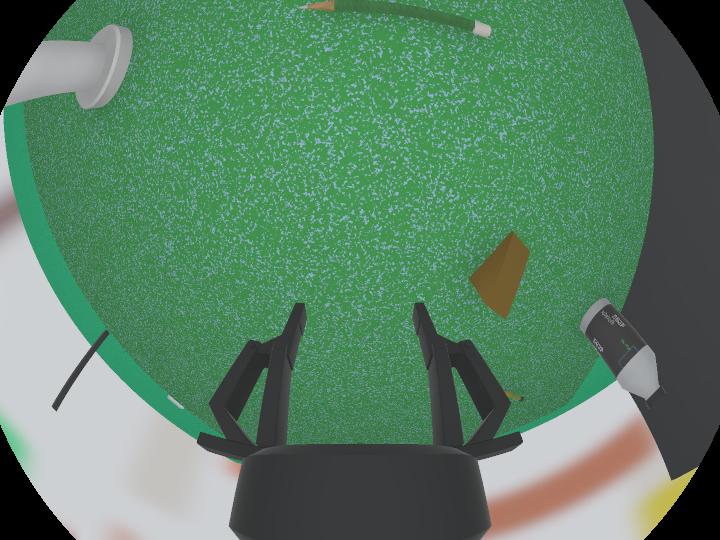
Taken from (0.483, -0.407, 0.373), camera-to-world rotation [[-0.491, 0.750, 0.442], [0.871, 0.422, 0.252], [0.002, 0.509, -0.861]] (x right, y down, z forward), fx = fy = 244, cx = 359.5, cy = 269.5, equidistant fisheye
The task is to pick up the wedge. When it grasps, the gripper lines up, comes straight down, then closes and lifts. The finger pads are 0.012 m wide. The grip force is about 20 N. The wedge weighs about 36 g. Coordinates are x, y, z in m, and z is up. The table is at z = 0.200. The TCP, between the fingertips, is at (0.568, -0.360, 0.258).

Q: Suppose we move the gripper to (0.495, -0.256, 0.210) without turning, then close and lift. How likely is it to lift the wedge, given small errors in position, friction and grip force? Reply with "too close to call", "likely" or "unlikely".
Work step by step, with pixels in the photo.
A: Open fingertips: (473, 258) and (534, 259)
Their height above the table: 0.010 m
Way in: clear.
The fingers overlap it by 0.014 m from their tips.
They meet a corner or a slope.
That's too steep for friction to hold.
Answer: unlikely

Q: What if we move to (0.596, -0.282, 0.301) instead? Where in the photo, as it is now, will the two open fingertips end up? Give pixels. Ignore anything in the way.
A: (389, 419) and (479, 408)
